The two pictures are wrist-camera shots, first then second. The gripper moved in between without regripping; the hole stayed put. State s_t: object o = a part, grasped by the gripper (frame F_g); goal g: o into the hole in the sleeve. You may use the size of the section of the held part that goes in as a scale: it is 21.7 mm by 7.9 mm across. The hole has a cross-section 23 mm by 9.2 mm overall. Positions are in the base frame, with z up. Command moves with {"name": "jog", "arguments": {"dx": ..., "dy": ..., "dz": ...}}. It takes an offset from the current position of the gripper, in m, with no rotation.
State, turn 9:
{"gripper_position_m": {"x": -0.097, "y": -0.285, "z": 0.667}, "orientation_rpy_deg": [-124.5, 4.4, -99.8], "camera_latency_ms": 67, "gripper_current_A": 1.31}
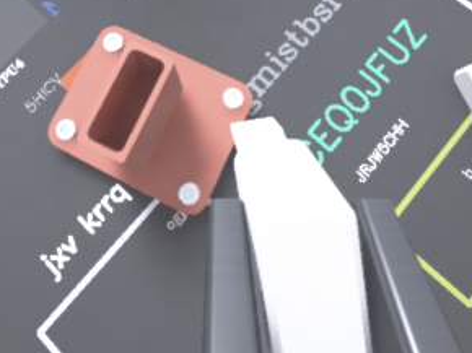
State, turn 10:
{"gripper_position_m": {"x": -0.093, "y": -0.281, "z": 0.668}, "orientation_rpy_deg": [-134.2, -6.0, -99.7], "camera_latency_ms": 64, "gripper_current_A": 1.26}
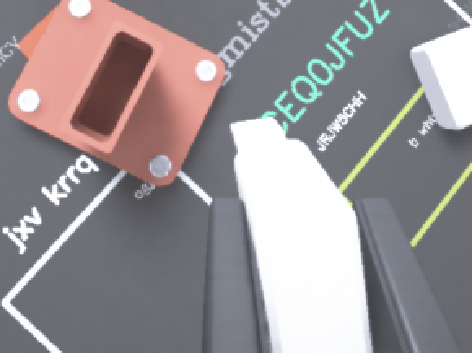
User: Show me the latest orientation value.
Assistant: [-134.2, -6.0, -99.7]
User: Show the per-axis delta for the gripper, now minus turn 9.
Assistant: {"x": 0.004, "y": 0.004, "z": 0.001}
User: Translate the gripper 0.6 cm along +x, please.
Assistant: {"name": "jog", "arguments": {"dx": 0.006, "dy": 0.000, "dz": 0.000}}
